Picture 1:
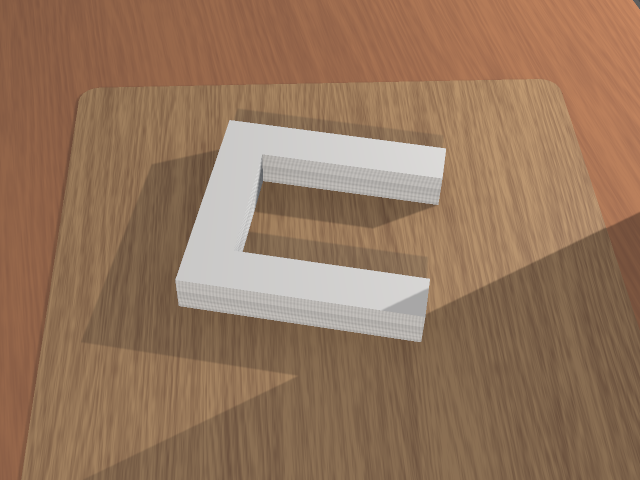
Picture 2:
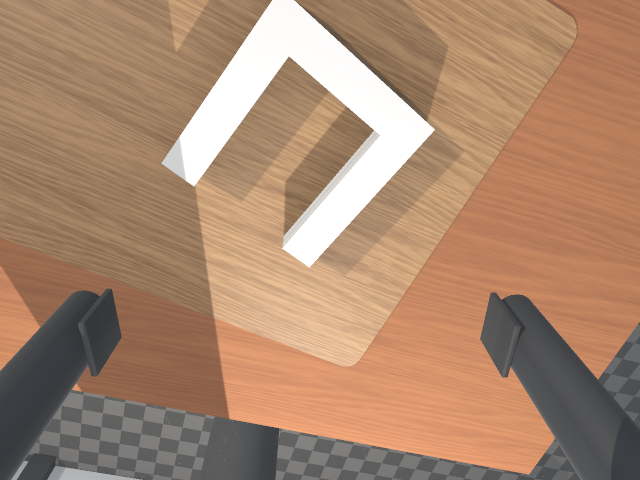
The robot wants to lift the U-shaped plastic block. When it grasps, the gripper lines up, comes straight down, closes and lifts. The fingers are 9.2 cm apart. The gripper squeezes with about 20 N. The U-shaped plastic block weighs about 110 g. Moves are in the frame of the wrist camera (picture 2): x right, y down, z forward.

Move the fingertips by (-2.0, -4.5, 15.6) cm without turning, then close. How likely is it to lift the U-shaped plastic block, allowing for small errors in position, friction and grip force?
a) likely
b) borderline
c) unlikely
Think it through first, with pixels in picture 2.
Open fingertips: (205, 196) and (355, 198)
Their height above the table: 0.9 cm
Way in: a finger hits the U-shaped plastic block at (359, 193).
Answer: c

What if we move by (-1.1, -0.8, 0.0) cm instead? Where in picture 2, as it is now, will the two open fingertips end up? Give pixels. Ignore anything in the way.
(73, 278) and (442, 282)
